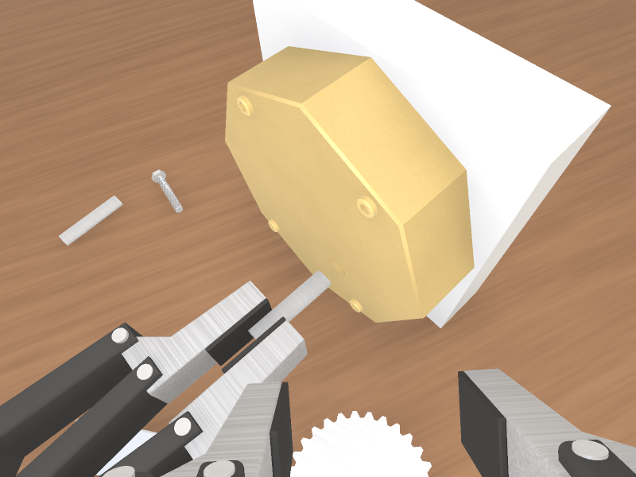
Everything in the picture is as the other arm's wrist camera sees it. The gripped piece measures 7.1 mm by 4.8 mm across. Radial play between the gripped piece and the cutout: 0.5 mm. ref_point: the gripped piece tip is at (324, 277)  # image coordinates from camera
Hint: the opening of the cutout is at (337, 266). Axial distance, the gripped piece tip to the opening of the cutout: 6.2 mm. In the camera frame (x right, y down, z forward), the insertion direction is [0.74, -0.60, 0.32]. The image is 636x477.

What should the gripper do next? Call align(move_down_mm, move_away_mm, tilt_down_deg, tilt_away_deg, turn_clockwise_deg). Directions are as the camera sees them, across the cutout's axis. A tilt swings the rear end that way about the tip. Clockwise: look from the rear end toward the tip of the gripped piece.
align(0.0, -0.1, -1, 0, 0)

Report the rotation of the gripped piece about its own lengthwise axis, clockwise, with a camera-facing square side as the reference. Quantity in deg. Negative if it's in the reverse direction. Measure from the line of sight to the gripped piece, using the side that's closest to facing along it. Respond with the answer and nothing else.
-19
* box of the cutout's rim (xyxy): [329, 258, 344, 274]
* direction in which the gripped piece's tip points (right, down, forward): [0.73, -0.60, 0.32]
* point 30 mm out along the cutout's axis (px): (272, 322)
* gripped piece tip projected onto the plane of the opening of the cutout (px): (337, 266)
